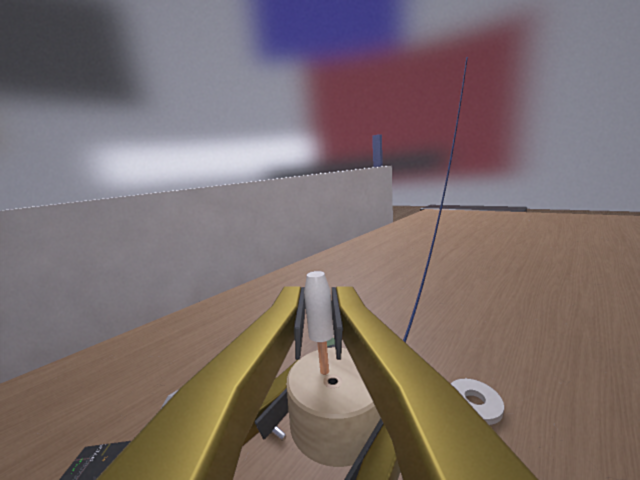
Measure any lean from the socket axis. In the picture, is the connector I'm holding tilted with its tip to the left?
No

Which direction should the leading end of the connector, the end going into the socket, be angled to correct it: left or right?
left

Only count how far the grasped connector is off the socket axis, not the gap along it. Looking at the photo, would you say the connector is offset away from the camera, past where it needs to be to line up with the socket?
Yes

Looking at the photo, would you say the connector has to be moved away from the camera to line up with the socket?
No

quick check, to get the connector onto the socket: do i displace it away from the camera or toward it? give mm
toward the camera, 5 mm

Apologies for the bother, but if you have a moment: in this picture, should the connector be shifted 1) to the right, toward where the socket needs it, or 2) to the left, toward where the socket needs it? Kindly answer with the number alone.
1
